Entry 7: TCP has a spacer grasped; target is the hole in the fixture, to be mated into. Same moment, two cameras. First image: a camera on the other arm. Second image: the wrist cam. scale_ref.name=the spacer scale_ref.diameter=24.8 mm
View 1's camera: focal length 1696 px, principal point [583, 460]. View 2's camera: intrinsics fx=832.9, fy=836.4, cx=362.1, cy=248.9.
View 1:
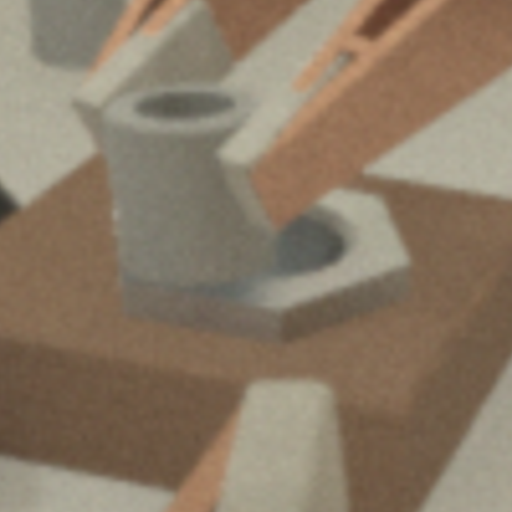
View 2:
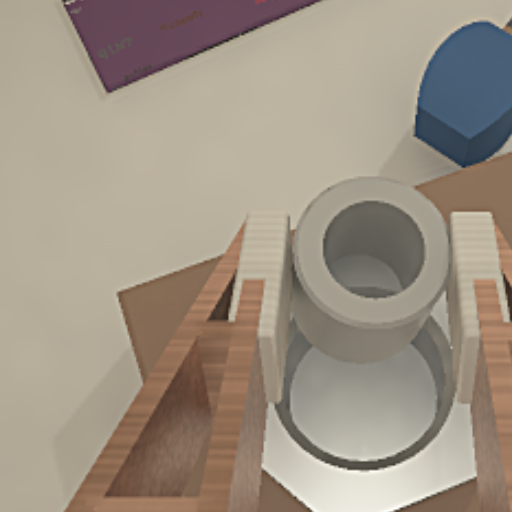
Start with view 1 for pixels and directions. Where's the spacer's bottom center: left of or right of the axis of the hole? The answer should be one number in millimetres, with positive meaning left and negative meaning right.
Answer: 9.7

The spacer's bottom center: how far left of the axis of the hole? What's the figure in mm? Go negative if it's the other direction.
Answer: 9.7

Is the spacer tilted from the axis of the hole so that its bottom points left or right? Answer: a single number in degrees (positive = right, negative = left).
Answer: 2.5

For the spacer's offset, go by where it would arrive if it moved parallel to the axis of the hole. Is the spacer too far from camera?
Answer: No

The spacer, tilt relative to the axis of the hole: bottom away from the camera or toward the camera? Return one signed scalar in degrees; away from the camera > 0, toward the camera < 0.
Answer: -5.2

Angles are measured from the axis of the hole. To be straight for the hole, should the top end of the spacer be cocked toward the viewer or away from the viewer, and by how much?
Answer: Toward the viewer, 5.2°
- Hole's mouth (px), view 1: [259, 236]
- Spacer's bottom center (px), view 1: [199, 256]
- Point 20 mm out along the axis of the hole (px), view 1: [255, 123]
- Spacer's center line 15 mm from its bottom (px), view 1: [191, 167]
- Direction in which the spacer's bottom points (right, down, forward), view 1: [-0.01, 0.88, 0.47]
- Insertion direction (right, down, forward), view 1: [-0.07, 0.84, 0.54]
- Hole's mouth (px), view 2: [363, 374]
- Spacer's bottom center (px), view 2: [359, 295]
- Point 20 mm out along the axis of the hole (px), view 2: [363, 344]
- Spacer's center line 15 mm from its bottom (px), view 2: [367, 269]
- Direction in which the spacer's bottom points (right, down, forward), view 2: [-0.09, 0.34, 0.94]
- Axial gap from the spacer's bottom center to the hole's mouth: 1.4 mm
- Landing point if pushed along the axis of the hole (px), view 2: [359, 298]
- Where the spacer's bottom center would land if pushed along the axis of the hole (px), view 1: [200, 264]

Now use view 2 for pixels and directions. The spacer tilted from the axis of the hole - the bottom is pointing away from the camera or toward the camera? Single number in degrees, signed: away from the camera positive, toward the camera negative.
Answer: 1.9

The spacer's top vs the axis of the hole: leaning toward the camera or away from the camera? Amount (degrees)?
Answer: Toward, 1.9 degrees
